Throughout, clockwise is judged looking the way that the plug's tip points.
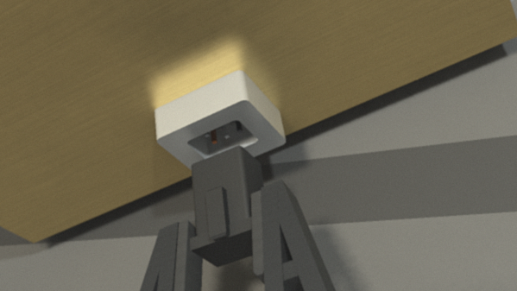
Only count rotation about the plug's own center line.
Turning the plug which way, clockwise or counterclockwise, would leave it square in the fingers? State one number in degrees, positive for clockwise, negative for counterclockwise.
0
